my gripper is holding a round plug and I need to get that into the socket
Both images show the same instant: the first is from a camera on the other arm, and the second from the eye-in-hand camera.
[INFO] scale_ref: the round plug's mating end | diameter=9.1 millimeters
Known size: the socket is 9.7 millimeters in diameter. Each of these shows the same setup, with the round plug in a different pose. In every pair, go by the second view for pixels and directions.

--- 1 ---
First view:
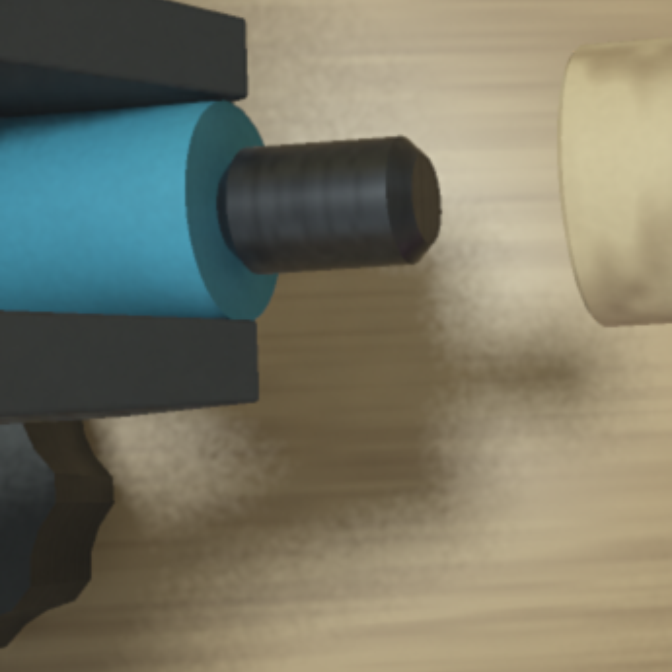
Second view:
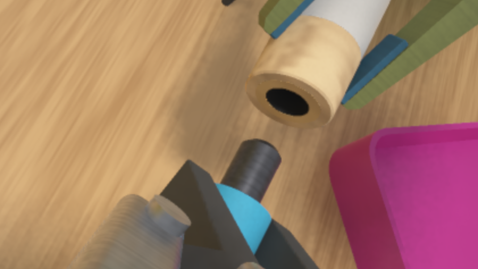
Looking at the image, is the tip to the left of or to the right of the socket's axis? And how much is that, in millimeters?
0 mm

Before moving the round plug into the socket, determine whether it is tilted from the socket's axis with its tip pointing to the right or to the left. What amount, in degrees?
0°

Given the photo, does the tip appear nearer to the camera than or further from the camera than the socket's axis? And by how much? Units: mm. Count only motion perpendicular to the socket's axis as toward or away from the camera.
0 mm

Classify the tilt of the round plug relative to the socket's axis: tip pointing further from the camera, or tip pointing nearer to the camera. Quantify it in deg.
0°
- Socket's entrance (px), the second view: (287, 102)
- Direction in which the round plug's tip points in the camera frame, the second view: [0.49, -0.84, 0.24]

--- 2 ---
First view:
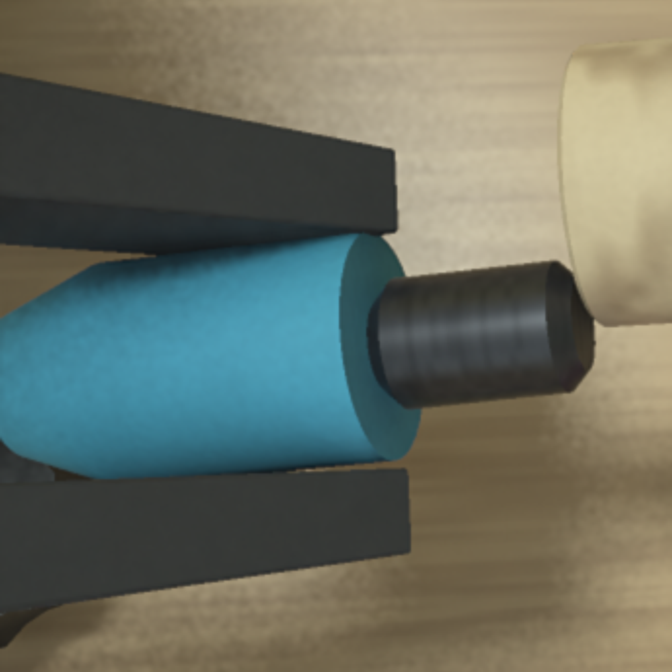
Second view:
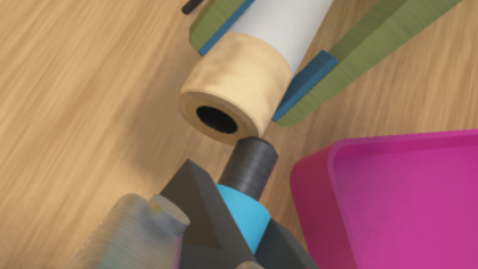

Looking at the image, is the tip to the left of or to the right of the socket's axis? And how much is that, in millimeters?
10 mm right

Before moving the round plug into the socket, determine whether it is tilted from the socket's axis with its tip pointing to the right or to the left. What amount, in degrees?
2° left

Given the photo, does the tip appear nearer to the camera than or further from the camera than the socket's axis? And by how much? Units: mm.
1 mm further

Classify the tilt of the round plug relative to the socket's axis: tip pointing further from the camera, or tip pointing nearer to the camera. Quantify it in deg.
1° nearer
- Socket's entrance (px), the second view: (216, 120)
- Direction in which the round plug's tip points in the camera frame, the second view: [0.46, -0.86, 0.23]

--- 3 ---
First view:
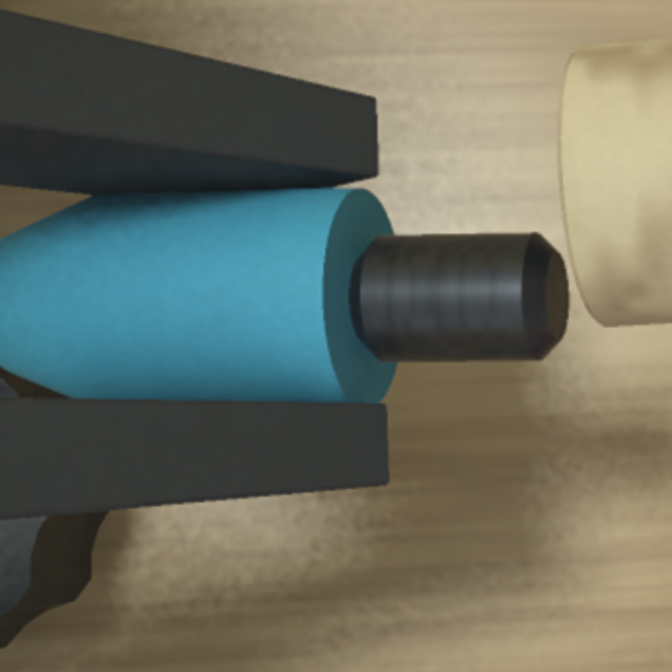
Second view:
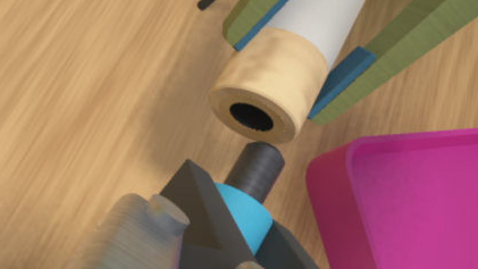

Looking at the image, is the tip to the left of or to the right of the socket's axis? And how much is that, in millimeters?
6 mm right

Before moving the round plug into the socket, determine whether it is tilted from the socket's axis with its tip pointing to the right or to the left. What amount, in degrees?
3° right

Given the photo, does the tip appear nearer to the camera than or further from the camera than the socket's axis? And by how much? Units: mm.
4 mm further

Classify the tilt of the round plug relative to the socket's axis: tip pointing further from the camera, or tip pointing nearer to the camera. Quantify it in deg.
1° further
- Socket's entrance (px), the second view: (251, 117)
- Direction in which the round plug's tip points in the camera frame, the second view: [0.53, -0.81, 0.25]

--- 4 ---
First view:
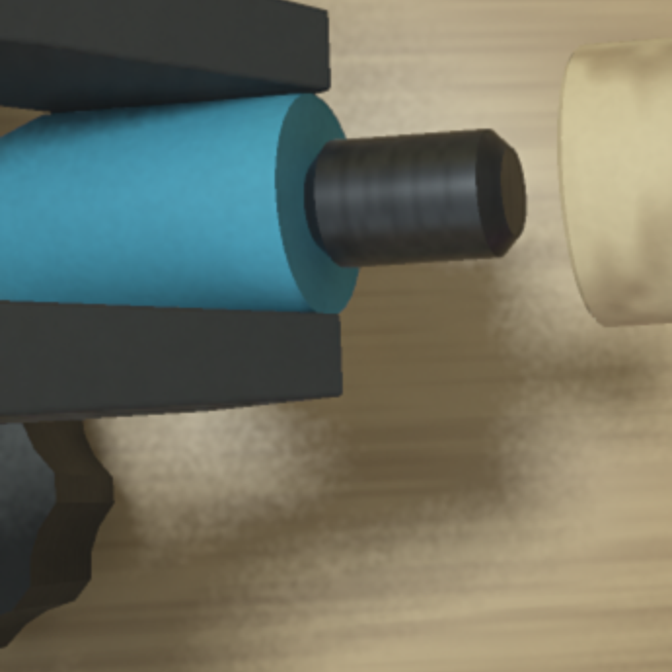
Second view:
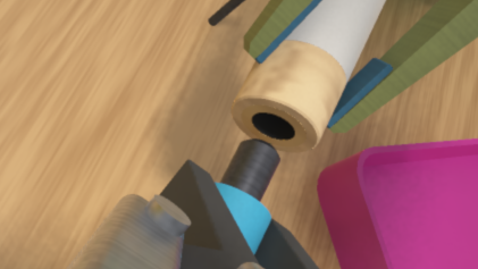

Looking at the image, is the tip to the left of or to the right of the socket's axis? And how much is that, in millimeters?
0 mm

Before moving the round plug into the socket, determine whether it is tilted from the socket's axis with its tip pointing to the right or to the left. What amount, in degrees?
0°

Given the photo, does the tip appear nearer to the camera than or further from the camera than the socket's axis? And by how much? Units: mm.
0 mm

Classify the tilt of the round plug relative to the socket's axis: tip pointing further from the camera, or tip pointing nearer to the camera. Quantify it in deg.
0°
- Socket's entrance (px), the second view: (273, 126)
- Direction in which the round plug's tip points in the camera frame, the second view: [0.48, -0.84, 0.27]

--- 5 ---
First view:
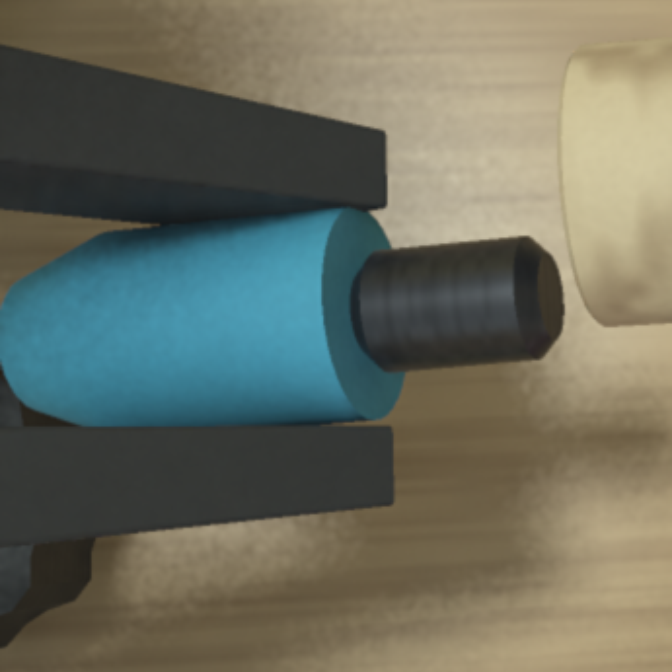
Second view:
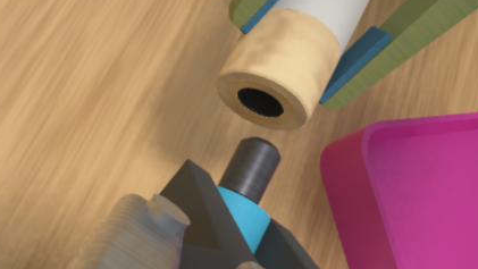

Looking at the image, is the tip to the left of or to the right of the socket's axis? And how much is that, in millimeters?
4 mm right

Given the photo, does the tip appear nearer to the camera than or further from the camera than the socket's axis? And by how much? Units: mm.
7 mm further

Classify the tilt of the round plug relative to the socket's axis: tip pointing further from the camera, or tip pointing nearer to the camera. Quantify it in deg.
2° nearer
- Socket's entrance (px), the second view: (260, 102)
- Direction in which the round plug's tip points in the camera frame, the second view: [0.48, -0.86, 0.17]

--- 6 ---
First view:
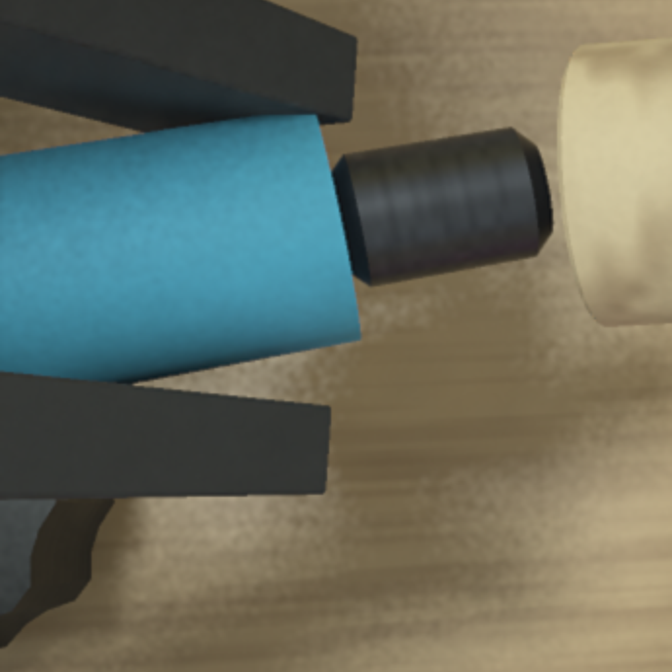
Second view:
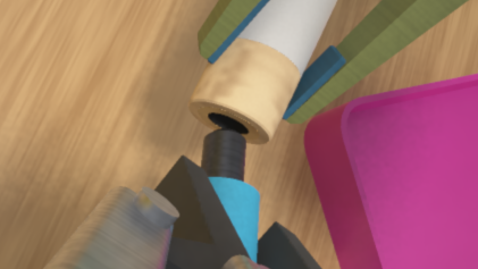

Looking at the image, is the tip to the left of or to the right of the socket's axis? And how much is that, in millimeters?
1 mm right

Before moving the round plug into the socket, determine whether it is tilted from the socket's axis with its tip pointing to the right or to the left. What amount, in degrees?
17° left

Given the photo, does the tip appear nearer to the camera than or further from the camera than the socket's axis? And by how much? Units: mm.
1 mm nearer

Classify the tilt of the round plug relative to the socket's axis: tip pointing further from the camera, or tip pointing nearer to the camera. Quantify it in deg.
17° further
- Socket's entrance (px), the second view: (228, 123)
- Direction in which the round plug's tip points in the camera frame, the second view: [0.16, -0.90, 0.40]
